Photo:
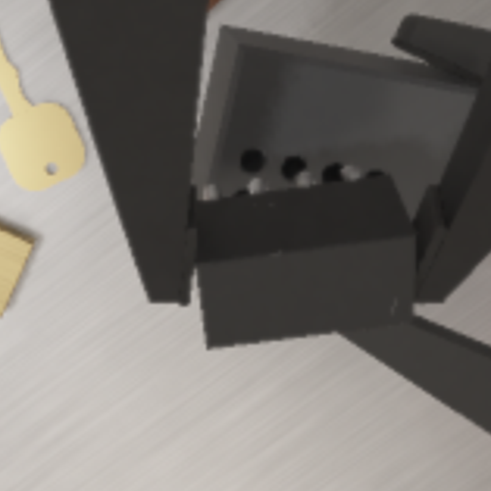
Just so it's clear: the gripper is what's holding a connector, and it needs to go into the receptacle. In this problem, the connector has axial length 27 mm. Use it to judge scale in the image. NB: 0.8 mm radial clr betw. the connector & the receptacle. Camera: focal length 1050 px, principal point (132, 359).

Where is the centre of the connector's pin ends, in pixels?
(282, 202)
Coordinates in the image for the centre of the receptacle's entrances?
(309, 192)
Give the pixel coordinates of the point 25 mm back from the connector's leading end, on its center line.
(305, 286)
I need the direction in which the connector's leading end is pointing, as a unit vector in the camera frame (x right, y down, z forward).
[-0.03, -0.64, 0.77]
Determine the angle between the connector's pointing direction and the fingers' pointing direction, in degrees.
68°
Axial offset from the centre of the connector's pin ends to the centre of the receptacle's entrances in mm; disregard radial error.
16 mm
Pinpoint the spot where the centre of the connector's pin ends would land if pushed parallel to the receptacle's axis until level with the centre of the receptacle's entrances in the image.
(266, 176)
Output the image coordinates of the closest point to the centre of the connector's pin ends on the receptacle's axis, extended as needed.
(328, 219)
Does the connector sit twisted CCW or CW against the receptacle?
It sits twisted 19° CCW.
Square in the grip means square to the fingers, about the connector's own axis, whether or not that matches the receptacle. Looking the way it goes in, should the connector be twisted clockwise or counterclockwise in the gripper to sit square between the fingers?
It should be twisted clockwise in the gripper.
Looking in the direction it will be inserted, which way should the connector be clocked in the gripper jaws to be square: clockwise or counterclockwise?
Clockwise
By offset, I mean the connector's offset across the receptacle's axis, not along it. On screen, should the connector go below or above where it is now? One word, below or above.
below
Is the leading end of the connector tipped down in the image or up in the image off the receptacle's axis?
up
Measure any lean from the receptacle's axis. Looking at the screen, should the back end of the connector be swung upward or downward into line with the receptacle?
upward
